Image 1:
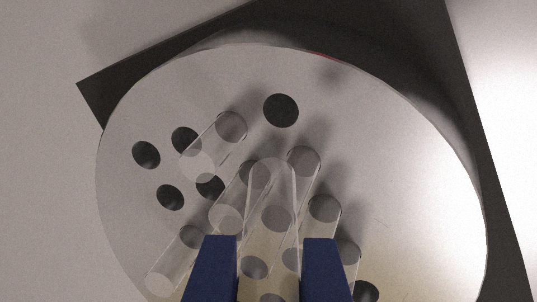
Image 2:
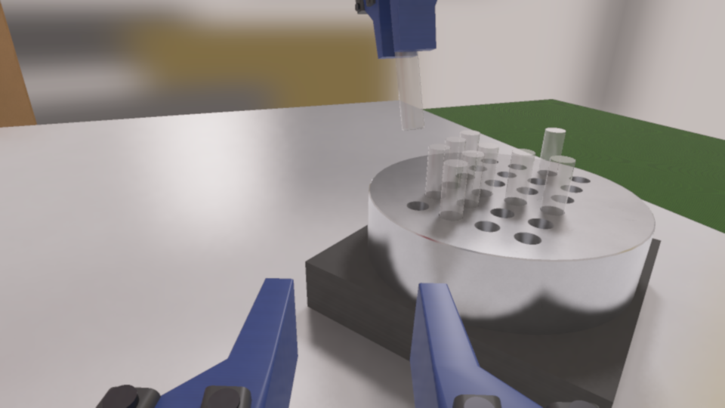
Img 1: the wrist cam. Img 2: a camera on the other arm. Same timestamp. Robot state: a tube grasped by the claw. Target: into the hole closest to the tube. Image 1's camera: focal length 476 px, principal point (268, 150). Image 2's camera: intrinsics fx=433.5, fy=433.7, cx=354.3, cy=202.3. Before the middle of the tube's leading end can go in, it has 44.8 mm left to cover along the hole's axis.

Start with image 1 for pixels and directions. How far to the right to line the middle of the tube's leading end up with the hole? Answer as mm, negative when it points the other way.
-10.1

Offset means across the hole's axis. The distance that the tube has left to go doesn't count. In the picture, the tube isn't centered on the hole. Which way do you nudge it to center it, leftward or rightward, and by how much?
Leftward, 10.1 mm

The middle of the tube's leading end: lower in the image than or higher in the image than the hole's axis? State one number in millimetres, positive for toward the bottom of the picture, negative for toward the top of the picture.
0.3

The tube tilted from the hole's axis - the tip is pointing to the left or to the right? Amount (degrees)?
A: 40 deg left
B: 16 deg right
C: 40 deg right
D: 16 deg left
D

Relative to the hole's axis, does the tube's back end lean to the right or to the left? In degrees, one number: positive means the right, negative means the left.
16
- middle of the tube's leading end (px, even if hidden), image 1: (272, 175)
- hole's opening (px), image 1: (280, 110)
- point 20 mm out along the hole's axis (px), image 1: (264, 133)
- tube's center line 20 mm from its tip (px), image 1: (270, 217)
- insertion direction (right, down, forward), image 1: [0.29, -0.45, 0.85]
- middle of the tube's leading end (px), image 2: (413, 129)
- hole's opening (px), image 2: (417, 205)
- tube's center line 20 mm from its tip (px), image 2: (410, 94)
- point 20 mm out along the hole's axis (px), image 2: (420, 174)
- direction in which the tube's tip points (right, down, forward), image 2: [0.11, 0.98, 0.17]
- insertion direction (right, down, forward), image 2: [0.00, 0.91, 0.40]
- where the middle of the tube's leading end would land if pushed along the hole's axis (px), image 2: (409, 199)
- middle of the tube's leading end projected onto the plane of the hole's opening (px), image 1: (307, 114)

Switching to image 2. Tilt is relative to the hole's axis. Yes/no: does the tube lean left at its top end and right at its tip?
yes

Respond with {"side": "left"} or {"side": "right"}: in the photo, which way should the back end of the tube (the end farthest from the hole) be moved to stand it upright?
{"side": "right"}

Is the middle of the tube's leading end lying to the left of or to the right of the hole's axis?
left

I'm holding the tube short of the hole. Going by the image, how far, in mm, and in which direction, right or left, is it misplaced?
5.5 mm, left
